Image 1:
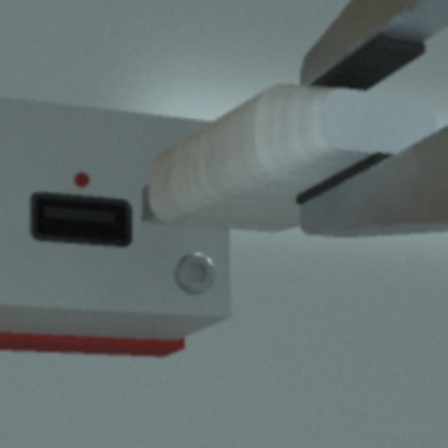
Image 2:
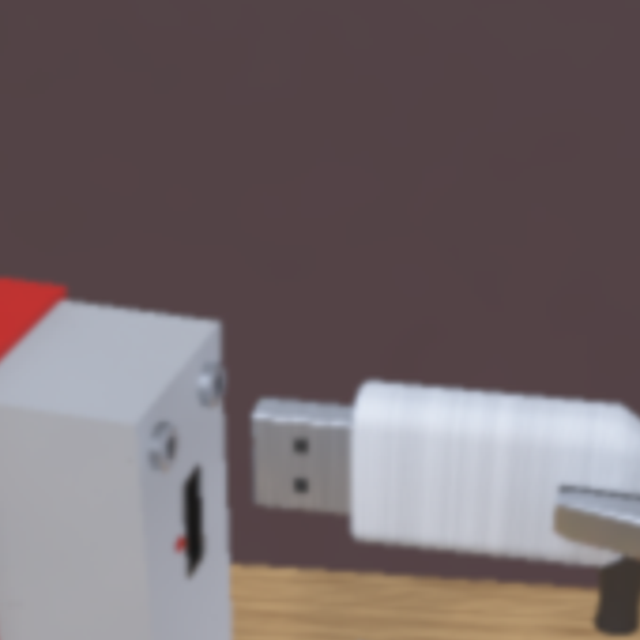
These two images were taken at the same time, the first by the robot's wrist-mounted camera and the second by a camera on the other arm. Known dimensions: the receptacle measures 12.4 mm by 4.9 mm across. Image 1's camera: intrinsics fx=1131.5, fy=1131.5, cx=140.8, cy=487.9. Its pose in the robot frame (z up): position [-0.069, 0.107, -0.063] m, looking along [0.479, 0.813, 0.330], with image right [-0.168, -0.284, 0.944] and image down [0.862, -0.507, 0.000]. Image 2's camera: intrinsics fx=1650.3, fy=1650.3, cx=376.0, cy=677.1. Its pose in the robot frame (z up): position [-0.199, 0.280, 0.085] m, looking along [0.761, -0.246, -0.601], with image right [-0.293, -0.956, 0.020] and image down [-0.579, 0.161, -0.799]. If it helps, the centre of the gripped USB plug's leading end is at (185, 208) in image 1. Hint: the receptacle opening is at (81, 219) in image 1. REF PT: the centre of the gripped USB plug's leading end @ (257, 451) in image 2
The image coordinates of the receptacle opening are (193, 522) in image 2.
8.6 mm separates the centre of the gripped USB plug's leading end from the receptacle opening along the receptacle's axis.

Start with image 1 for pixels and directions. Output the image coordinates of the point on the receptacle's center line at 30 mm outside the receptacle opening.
(160, 148)
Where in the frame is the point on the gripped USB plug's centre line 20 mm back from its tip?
(251, 180)
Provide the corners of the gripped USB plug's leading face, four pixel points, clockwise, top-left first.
(141, 186), (229, 194), (228, 230), (140, 222)
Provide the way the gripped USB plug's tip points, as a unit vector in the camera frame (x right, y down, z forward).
[-0.33, -0.07, 0.94]
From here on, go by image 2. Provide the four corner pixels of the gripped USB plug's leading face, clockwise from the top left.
(260, 397), (262, 486), (254, 505), (252, 415)
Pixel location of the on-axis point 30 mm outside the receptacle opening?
(430, 560)
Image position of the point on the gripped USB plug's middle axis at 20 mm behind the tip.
(425, 468)
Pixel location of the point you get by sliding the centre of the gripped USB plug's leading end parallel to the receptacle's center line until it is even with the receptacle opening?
(188, 441)
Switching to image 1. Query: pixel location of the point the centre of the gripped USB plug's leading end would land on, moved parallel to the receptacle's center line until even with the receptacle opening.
(162, 225)
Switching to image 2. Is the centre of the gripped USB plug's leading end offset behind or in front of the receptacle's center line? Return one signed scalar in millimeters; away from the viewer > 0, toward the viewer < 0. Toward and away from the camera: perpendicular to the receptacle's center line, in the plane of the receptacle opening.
-6
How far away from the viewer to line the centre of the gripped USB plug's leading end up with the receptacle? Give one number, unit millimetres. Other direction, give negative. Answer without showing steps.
6
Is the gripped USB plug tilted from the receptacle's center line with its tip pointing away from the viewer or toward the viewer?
toward
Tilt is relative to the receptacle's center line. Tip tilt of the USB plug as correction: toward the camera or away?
As correction, the tip should be tilted 5.2° away from the camera.
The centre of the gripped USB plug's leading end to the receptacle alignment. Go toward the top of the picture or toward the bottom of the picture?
down
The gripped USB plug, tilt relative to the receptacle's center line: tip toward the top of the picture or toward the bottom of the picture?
down
